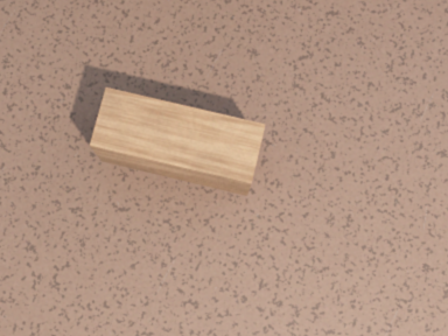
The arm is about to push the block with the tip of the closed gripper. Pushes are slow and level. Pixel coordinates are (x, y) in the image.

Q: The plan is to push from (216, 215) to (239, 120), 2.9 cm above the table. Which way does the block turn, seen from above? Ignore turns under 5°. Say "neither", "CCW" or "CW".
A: CCW
